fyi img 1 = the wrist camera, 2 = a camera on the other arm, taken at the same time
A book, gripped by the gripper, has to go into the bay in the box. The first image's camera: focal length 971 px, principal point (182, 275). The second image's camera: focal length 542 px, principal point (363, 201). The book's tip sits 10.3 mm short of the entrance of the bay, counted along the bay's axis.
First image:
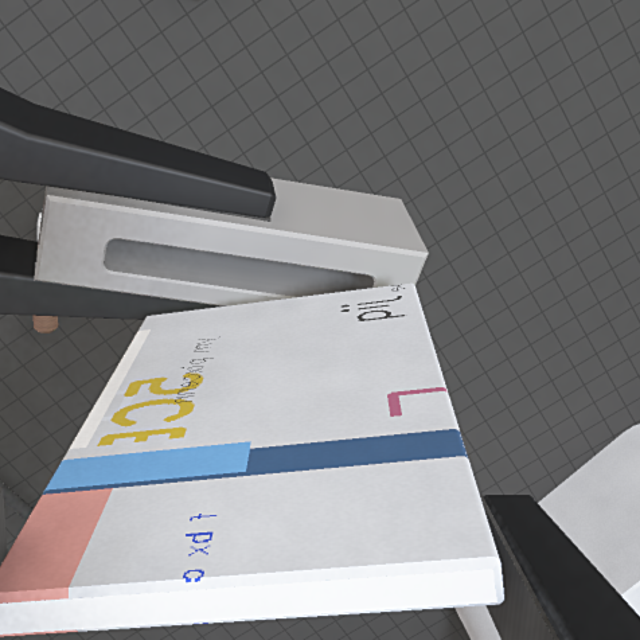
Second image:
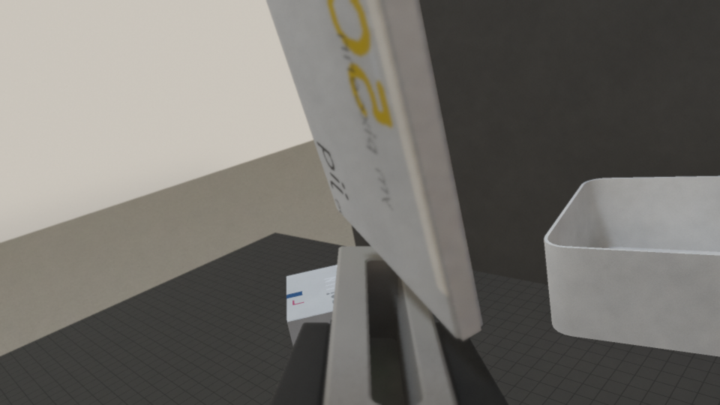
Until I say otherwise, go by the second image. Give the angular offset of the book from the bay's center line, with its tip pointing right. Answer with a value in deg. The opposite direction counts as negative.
14
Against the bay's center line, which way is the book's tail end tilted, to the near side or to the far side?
Near side
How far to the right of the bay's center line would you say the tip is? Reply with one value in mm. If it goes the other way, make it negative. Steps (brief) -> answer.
Tip at (396, 258), bay at (388, 312)
Gap along the axis ≈ 10.3 mm
Pushed straight in, it lands at (396, 296)
Its miss has a component of 7.4 px right
Scale that way ≈ 4.11 px/mm
Offset = 7.4 / 4.11 = 1.8 mm
=> 1.8
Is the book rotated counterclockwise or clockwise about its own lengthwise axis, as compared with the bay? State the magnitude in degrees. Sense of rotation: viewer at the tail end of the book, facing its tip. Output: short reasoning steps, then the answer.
Across its tip, its midline runs from (389, 262) to (404, 254)
Matched to the bay, that would run from (388, 260) to (405, 255)
So it's rolled about 23° counterclockwise
=> 23 degrees counterclockwise
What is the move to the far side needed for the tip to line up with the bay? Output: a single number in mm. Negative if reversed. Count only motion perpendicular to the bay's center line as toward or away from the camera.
-8.7
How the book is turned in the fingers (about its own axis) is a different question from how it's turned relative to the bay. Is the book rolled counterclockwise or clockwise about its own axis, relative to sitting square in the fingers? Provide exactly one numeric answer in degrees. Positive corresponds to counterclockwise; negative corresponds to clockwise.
10
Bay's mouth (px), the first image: (241, 274)
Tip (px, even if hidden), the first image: (278, 311)
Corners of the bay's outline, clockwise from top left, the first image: (108, 238), (377, 277), (365, 307), (102, 270)
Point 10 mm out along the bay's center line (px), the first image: (246, 297)
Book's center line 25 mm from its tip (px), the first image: (272, 346)
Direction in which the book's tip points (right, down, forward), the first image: [0.14, -0.26, 0.95]
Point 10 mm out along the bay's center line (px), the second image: (388, 273)
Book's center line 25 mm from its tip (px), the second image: (372, 171)
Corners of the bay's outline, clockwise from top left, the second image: (366, 258), (398, 258), (424, 402), (371, 403)
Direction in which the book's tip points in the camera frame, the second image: [0.25, 0.82, 0.51]
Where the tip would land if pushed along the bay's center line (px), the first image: (272, 287)
